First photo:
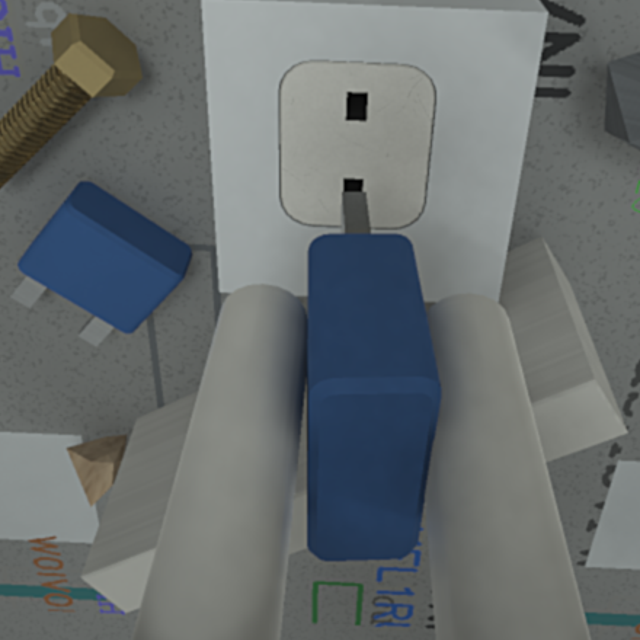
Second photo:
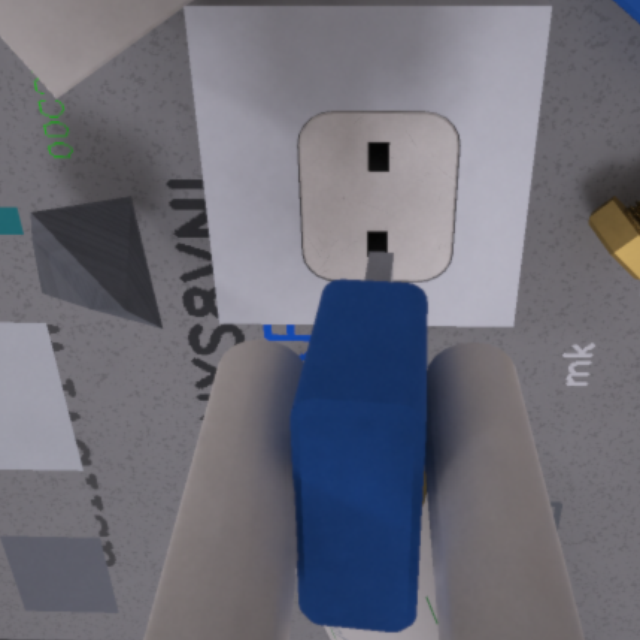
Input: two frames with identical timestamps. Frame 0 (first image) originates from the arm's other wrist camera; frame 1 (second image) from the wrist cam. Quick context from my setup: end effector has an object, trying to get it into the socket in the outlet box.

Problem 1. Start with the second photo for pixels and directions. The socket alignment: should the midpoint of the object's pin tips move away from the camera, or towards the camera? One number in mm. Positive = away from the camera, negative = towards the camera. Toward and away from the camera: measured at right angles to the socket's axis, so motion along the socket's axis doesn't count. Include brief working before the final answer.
The second photo: tip at [380, 322], socket at [377, 201]
The first photo: tip at [350, 255], socket at [354, 150]
Let g be the gap along the axis, d the offset away from the second photo's camera, and s the offset to the right in the second photo
s ≈ 0.1 mm
In the second photo it looks 20.7 mm out along the axis: 0.49 g + 0.87 d = 20.7
In the first photo it looks 18.5 mm out along the axis: 0.49 g - 0.87 d + 0.01 s = 18.5
Solving: g = 40.0 mm, d = 1.3 mm
=> -1.3

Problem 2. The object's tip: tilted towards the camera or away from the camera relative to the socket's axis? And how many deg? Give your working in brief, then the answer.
Tip at [380, 322]
30 mm back along its center line: [365, 453]
If it were straight, that would be at [382, 464]
The difference has a component of 10.5 px towards the camera
At about 5.29 px/mm, that's 10.5 / 5.29 = 2.0 mm
Its back end leans asin(2.0 / 30) = 4° that way, so its tip points away from the camera
=> away, 4°

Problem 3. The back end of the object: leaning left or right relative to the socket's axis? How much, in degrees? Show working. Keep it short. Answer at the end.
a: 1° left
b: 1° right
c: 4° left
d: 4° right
Tip at [380, 322]
30 mm back along its center line: [365, 453]
If it were straight, that would be at [382, 464]
The difference has a component of 17.3 px left
At about 7.43 px/mm, that's 17.3 / 7.43 = 2.3 mm
Its back end leans asin(2.3 / 30) = 4° that way, so its tip points right
=> c

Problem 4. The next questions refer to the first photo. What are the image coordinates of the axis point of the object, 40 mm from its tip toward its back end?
[367, 467]

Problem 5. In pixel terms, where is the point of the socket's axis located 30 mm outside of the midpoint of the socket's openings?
[352, 227]

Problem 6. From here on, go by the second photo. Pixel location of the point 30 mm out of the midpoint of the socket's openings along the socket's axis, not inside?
[379, 282]

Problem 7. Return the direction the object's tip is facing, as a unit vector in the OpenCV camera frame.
[0.11, -0.40, 0.91]

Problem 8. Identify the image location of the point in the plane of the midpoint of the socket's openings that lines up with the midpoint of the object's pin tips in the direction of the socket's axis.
[378, 206]

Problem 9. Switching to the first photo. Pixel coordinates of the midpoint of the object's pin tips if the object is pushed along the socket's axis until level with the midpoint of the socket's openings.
[354, 145]
